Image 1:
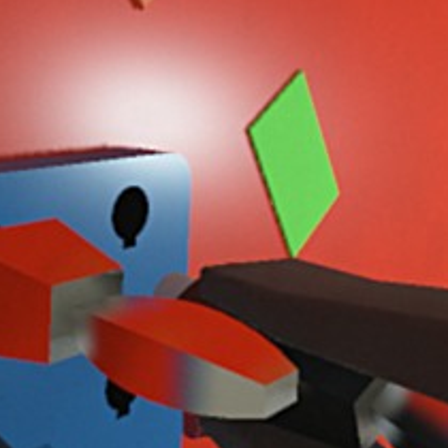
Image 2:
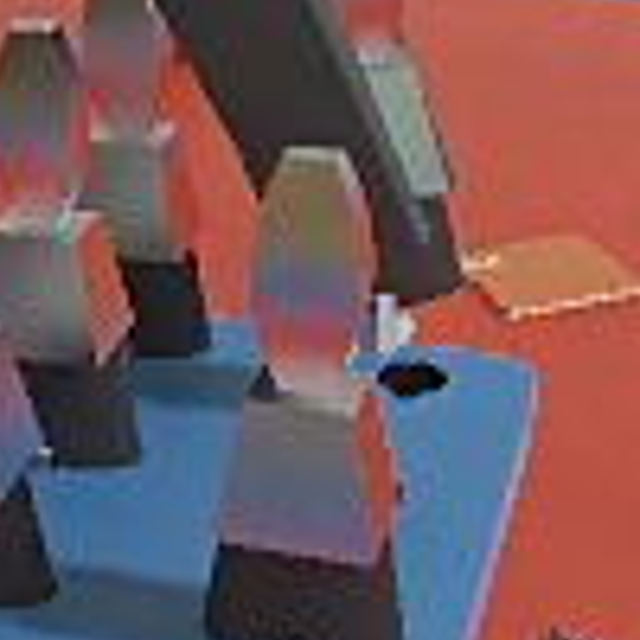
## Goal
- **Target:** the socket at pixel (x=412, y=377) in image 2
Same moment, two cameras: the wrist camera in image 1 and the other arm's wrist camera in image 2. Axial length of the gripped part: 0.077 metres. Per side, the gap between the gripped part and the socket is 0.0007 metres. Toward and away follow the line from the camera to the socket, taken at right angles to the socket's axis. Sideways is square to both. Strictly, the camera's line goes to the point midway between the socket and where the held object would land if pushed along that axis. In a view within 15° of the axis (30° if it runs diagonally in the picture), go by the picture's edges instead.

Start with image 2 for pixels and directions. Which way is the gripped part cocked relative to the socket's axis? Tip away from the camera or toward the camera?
Away

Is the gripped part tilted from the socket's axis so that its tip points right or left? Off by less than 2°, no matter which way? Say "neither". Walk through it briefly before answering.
Tip at [378, 334]
50 mm back along its center line: [359, 40]
If it were straight, that would be at [389, 34]
The difference has a component of 29.1 px left
At about 6.84 px/mm, that's 29.1 / 6.84 = 4.3 mm
Its tail end leans asin(4.3 / 50) = 5° that way, so its tip points right
Answer: Right

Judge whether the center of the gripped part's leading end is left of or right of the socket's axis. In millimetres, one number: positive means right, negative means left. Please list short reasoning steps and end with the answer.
Tip at [378, 334], socket at [412, 377]
Gap along the axis ≈ 14.8 mm
Pushed straight in, it lands at [374, 414]
Its miss has a component of 35.3 px left
Scale that way ≈ 5.97 px/mm
Offset = 35.3 / 5.97 = 5.9 mm
Answer: -5.9

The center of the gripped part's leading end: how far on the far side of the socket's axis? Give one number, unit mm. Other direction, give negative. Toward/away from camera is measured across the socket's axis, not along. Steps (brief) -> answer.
Image 2: tip at [378, 334], socket at [412, 377]
Image 1: tip at [169, 297], socket at [130, 212]
Let g be the gap along the axis, d the offset away from image 2's camera, and s the offset to the right in image 2
s ≈ -5.9 mm
In image 2 it looks 6.5 mm out along the axis: 0.87 g + 0.49 d + 0.01 s = 6.5
In image 1 it looks 14.3 mm across the axis (down is positive): -0.89 d - 0.46 s = 14.3
Solving: g = 14.9 mm, d = -13.0 mm
Answer: -13.0

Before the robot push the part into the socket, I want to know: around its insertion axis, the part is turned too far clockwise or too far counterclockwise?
Too far counterclockwise
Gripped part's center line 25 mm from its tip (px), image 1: [269, 345]
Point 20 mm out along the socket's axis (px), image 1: [203, 231]
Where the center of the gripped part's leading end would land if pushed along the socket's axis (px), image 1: [117, 278]

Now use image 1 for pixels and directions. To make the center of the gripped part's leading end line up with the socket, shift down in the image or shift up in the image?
Up

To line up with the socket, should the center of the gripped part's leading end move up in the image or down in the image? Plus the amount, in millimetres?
14.2 mm up
